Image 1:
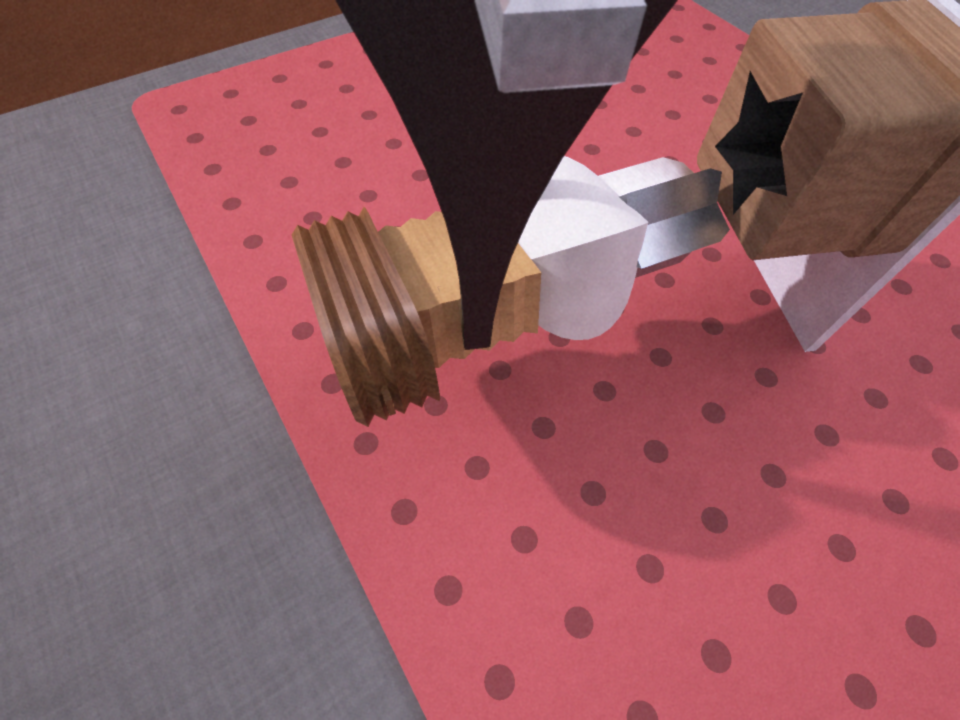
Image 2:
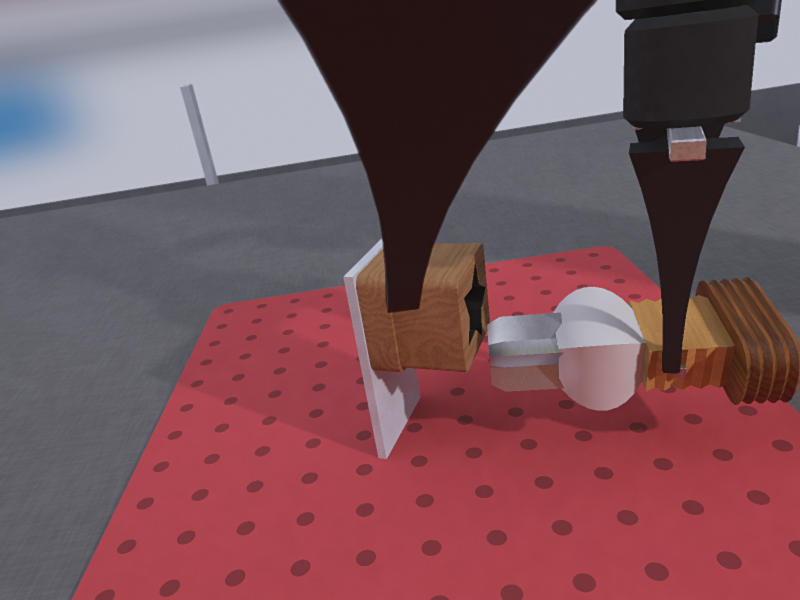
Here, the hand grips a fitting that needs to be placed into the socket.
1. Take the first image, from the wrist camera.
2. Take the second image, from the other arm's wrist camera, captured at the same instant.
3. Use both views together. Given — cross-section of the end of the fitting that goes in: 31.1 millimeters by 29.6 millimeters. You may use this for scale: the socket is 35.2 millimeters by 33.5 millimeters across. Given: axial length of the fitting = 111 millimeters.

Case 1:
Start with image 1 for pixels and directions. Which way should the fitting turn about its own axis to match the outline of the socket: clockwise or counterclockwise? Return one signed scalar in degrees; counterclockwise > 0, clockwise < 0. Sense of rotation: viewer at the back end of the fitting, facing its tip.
-9
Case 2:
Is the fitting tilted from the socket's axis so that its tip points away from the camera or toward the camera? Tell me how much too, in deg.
Away, 11°
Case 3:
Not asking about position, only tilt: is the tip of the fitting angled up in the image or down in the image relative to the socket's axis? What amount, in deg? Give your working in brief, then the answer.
Tip at (699, 204)
50 mm back along its center line: (545, 253)
If it were straight, that would be at (530, 221)
The difference has a component of 31.1 px down in the image
At about 3.72 px/mm, that's 31.1 / 3.72 = 8.4 mm
Its back end leans asin(8.4 / 50) = 10° that way, so its tip points up in the image
Final answer: Up, 10°
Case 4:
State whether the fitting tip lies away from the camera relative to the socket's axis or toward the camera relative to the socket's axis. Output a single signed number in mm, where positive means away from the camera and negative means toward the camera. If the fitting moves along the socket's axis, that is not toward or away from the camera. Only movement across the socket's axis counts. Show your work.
Image 1: tip at (699, 204), socket at (754, 146)
Image 2: tip at (489, 354), socket at (475, 305)
Let g be the gap along the axis, d the offset away from image 1's camera, and s the offset downward in image 1
s ≈ 13.7 mm
In image 1 it looks 12.8 mm out along the axis: 0.84 g + 0.55 d - 0.03 s = 12.8
In image 2 it looks 20.4 mm across the axis (down is positive): 0.93 d + 0.36 s = 20.4
Solving: g = 4.8 mm, d = 16.6 mm
Final answer: +16.6
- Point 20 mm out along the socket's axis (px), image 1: (678, 152)
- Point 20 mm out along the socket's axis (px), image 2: (523, 307)
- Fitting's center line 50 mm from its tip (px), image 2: (611, 346)
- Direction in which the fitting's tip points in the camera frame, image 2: [-0.99, 0.08, 0.15]
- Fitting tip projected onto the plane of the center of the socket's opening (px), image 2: (478, 353)
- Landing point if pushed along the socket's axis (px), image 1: (715, 203)
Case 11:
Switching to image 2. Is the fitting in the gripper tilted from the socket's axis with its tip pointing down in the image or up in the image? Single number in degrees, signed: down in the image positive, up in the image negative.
+7
